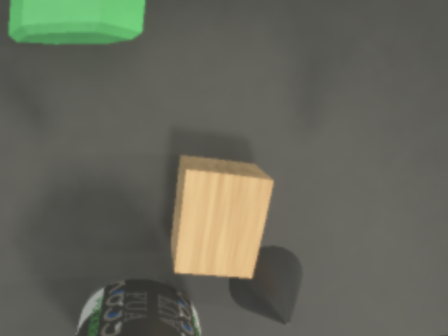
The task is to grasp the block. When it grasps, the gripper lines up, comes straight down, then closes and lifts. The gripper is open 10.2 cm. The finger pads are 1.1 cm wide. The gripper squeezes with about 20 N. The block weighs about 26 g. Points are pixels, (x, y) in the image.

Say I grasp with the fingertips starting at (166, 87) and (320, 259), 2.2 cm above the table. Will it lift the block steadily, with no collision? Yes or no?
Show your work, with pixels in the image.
Way in: clear.
The fingers overlap it by 0.6 cm from their tips.
They meet a corner or a slope.
That's too steep for friction to hold.
Answer: No
